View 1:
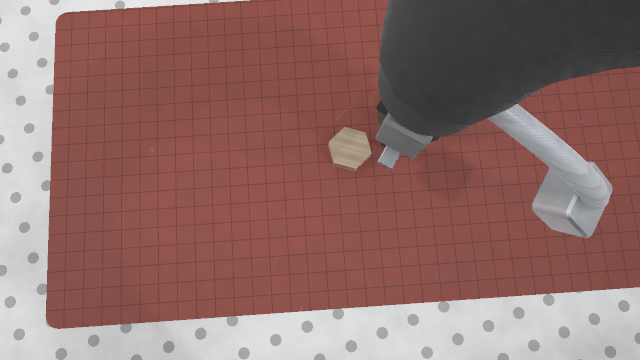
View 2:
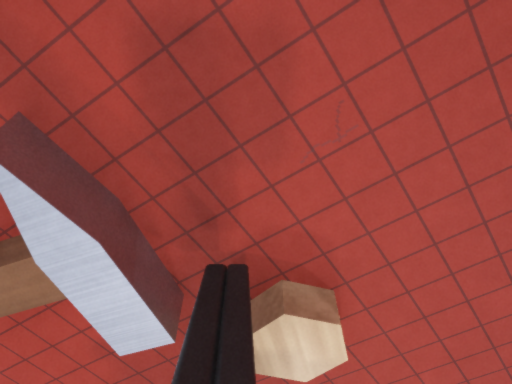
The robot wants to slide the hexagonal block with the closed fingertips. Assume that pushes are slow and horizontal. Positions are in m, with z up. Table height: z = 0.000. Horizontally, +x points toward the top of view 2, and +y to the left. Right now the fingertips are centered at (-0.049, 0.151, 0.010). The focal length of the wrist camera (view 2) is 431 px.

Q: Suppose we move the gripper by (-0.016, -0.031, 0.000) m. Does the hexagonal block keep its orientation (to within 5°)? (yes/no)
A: no
